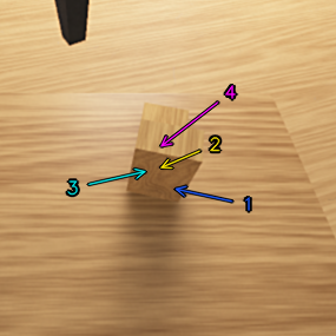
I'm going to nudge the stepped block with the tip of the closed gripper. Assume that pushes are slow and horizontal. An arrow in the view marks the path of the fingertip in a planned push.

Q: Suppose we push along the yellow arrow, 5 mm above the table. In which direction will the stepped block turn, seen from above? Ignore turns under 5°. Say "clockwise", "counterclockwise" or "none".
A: counterclockwise
